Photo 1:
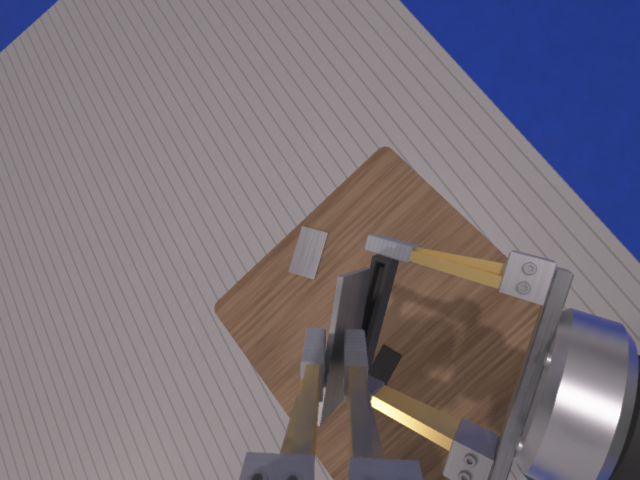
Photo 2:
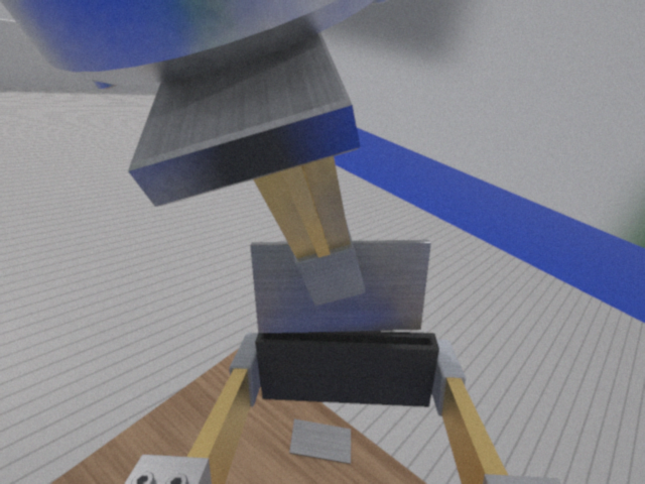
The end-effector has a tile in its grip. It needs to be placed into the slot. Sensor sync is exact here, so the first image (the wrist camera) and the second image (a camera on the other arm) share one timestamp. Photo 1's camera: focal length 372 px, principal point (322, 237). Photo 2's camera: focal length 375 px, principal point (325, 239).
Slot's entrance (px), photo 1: (364, 325)
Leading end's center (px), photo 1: (358, 329)
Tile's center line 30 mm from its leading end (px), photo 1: (334, 348)
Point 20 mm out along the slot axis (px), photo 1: (353, 337)
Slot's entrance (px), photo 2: (346, 337)
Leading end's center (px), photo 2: (339, 329)
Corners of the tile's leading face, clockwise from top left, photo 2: (259, 329), (419, 326), (420, 330), (258, 333)
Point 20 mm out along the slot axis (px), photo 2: (347, 292)
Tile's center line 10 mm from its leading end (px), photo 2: (340, 306)
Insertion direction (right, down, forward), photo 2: [0.01, 0.89, 0.47]
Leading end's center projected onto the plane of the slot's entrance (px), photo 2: (339, 333)
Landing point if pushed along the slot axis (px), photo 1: (359, 328)
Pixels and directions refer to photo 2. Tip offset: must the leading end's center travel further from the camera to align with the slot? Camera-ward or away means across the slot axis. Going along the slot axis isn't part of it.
No
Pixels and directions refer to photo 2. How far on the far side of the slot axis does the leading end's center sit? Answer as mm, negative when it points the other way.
+2
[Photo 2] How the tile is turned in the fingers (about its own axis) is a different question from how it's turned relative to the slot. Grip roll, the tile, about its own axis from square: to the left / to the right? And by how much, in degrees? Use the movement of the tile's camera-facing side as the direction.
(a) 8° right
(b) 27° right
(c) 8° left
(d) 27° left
c
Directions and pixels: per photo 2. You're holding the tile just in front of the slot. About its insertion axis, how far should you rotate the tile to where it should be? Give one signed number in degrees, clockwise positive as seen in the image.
+5°
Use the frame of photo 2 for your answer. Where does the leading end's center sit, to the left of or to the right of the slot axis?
Left
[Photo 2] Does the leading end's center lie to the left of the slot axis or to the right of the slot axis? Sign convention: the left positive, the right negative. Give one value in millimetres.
+2
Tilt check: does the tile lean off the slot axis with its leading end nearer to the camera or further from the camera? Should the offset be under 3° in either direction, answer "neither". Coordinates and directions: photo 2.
Nearer
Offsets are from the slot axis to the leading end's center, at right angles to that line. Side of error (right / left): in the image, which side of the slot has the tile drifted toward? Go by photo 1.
Left
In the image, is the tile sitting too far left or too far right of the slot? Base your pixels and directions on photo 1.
Left
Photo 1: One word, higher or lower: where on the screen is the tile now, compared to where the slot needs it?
lower
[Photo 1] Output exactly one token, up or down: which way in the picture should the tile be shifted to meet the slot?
up
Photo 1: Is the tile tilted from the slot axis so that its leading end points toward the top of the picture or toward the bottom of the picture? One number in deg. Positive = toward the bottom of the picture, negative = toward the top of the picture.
+1
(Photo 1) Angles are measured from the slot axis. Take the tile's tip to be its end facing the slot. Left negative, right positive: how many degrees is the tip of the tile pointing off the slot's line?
4°
